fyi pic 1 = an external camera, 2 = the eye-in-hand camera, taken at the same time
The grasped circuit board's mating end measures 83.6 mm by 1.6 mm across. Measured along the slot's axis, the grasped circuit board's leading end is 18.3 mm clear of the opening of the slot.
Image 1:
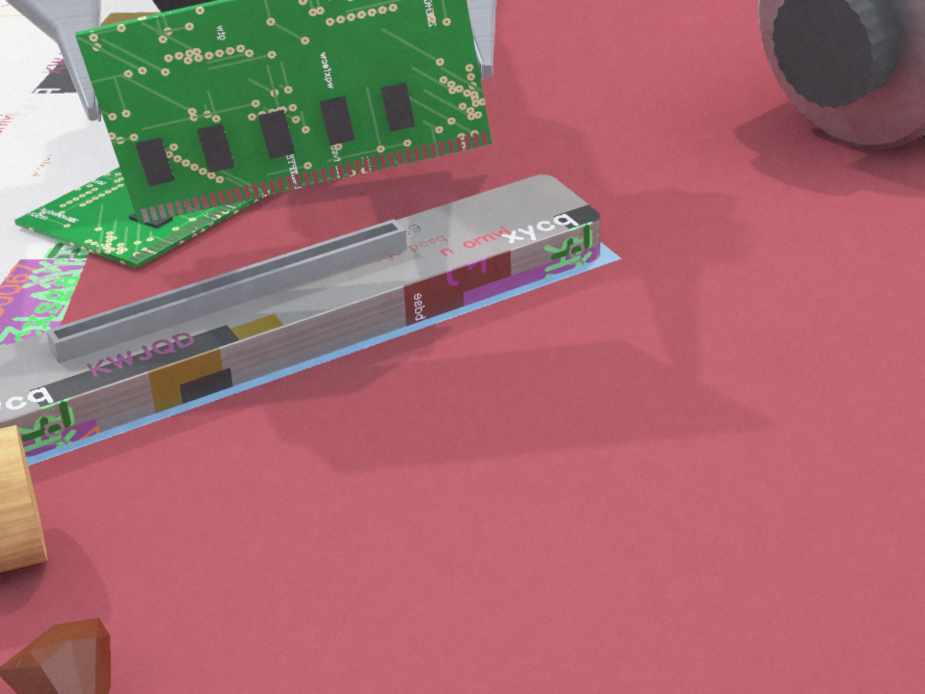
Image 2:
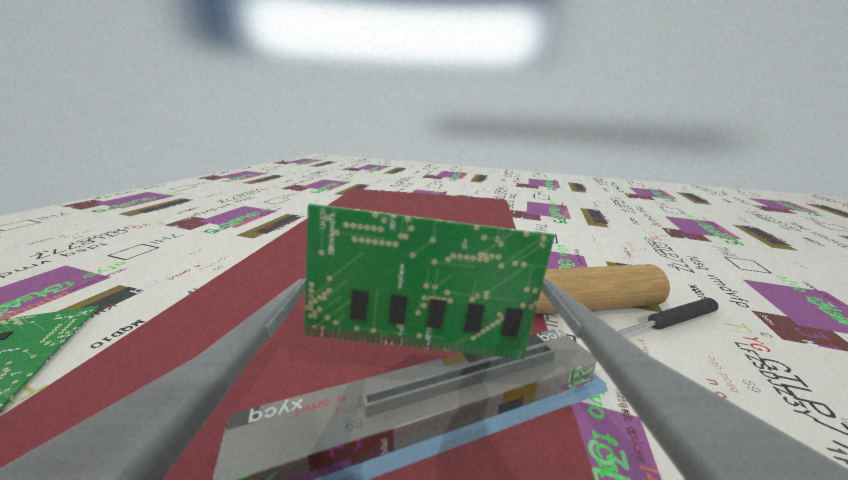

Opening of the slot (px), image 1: (232, 278)
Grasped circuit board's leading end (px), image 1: (315, 182)
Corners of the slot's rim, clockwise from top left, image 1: (53, 331), (391, 222), (398, 229), (58, 339)
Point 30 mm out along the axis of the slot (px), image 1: (216, 165)
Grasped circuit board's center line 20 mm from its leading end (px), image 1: (297, 109)
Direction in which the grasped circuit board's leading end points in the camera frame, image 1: [0.16, 0.77, 0.62]
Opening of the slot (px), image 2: (467, 370)
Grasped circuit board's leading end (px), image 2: (415, 346)
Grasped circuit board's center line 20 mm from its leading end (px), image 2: (422, 299)
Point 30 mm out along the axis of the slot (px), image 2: (471, 308)
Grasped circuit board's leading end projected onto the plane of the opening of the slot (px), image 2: (415, 384)
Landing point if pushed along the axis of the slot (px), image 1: (322, 250)
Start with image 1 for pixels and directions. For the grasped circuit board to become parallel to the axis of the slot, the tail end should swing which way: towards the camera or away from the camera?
Away
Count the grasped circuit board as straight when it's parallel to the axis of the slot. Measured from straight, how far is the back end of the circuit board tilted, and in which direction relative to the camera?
3°, toward the camera
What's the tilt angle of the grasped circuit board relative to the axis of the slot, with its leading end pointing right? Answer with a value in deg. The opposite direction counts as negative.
7
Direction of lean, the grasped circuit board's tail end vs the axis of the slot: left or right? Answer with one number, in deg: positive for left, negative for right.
7
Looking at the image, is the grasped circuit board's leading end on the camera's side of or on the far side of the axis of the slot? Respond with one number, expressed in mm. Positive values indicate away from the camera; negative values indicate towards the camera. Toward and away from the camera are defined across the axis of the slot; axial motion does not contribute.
8.0
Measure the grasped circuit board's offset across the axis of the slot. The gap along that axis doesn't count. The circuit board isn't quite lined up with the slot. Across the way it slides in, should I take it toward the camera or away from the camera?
toward
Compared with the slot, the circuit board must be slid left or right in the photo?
Left
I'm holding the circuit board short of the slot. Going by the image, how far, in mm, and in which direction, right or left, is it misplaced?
21.8 mm, right
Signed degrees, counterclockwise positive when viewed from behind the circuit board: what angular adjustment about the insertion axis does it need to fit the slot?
+21
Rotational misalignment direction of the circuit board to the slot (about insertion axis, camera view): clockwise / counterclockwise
clockwise
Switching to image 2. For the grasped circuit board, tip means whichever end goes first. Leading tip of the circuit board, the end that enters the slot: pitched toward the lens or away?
Toward the lens
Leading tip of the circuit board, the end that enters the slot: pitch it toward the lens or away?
Away
